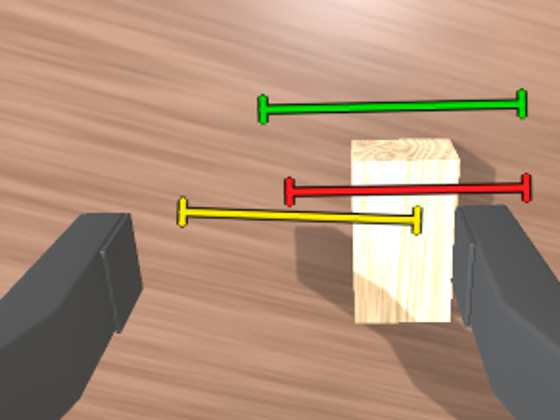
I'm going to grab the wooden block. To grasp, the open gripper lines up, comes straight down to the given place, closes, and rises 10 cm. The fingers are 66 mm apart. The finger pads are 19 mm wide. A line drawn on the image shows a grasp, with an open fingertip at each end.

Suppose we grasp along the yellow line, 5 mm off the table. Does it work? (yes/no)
no
